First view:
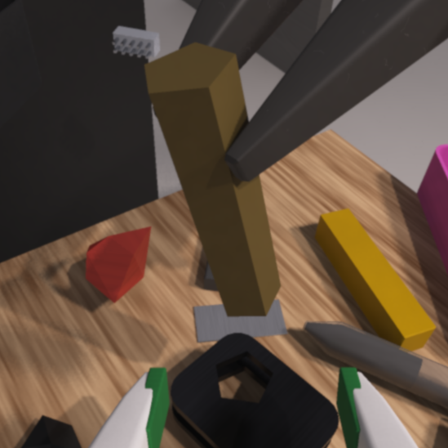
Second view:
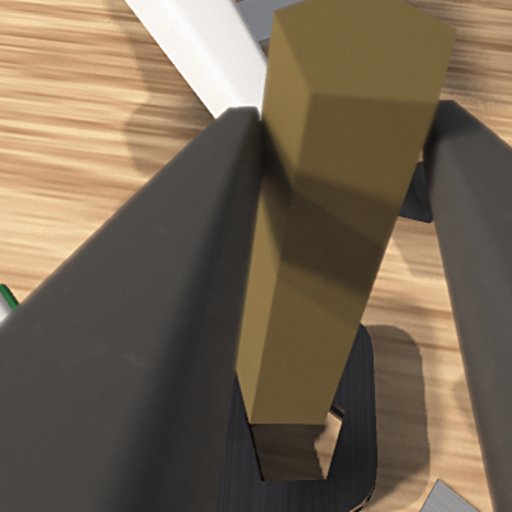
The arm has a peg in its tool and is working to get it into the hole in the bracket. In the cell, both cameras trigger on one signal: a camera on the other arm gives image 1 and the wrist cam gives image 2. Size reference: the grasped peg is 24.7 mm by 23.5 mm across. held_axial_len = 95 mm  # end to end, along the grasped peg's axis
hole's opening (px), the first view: [243, 377]
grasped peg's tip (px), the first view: [249, 294]
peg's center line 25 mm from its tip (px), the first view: [237, 252]
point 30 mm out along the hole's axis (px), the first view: [248, 344]
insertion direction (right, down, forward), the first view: [-0.08, 0.63, 0.77]
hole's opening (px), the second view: [294, 430]
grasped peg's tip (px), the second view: [288, 372]
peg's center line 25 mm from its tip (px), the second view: [302, 314]
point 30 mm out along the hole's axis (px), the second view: [286, 406]
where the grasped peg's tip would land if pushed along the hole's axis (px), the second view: [304, 430]
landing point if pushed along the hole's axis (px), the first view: [239, 373]

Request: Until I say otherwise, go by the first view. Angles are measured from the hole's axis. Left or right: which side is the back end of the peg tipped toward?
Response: Left

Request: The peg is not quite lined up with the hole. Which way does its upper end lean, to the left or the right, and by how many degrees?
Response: To the left, 14°

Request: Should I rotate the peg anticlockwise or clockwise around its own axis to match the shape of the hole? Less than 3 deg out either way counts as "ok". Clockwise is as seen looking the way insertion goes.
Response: ok

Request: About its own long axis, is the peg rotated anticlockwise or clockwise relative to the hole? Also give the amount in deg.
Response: 1 deg anticlockwise

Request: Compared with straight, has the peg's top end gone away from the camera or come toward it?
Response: Toward

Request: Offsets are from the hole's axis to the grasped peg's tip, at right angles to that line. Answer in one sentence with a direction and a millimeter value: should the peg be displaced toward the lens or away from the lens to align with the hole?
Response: It should be displaced 2 mm toward the lens.
